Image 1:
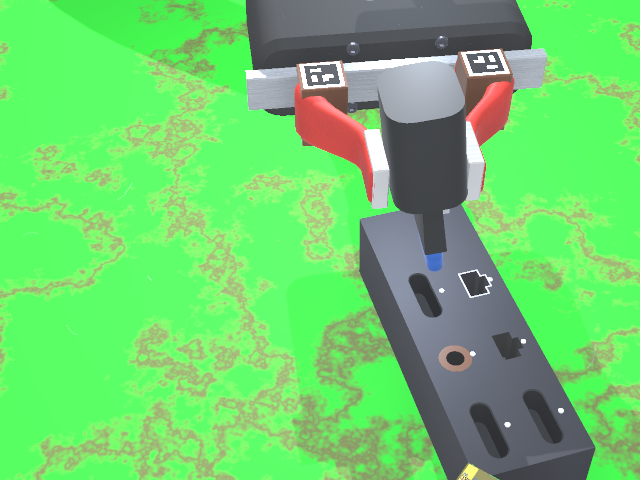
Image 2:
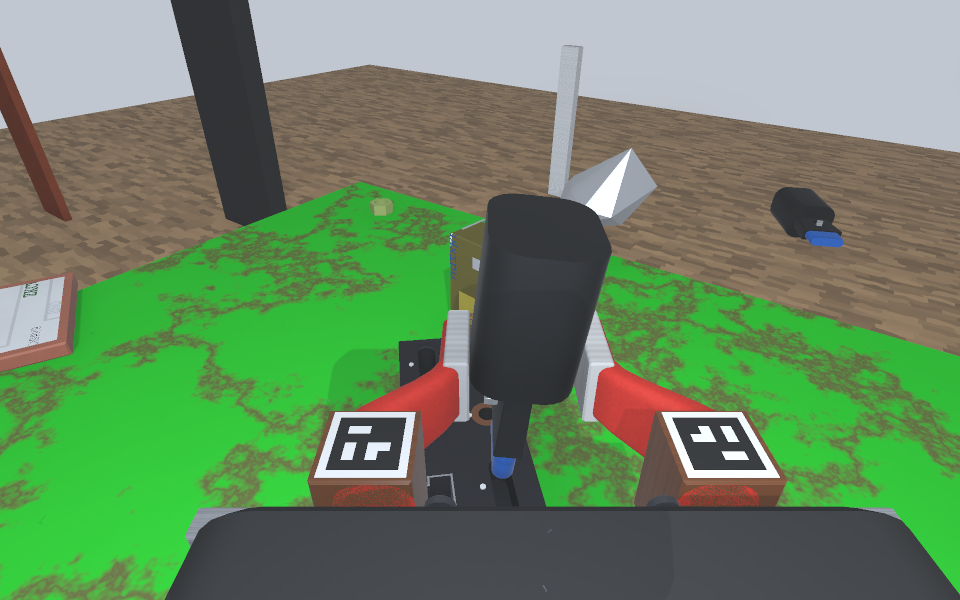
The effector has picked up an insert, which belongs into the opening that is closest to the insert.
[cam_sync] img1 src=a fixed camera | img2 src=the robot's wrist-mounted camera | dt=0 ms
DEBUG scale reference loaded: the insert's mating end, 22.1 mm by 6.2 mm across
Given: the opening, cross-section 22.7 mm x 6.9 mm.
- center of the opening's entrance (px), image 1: (425, 294)
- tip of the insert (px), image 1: (430, 251)
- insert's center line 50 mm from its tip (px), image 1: (423, 148)
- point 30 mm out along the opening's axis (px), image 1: (429, 240)
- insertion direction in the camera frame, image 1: [0.02, 0.70, 0.72]
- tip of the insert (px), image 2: (500, 449)
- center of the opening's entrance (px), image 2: (503, 484)
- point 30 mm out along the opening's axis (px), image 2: (507, 417)
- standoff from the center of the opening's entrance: 20.2 mm
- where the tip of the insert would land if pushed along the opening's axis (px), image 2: (498, 493)
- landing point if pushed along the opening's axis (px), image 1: (428, 287)

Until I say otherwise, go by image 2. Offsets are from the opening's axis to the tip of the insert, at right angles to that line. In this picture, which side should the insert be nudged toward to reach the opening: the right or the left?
It should be nudged toward the right.

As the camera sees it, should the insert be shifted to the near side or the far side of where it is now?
the far side

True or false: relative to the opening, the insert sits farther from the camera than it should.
False

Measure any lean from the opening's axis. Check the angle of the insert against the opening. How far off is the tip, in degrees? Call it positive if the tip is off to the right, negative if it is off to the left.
-6°

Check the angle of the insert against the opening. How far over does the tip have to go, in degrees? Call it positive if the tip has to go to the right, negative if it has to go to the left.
+6°

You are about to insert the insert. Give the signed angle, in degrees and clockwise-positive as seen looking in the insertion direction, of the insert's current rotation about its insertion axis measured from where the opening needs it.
+9°

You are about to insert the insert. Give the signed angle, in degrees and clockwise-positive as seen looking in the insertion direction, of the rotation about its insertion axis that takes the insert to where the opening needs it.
-9°

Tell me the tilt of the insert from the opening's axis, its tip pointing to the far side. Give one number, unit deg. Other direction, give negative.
1

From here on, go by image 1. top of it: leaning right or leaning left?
left

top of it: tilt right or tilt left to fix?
right

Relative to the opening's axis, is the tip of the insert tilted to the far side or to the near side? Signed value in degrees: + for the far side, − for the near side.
0

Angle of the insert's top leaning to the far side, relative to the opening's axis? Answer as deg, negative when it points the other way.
0
